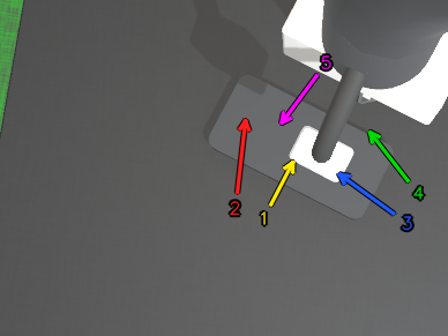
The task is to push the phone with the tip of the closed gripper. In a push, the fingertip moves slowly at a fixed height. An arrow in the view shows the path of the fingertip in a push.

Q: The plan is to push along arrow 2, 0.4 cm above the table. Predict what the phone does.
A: It slides, and turns clockwise by about 25° (seen from above).
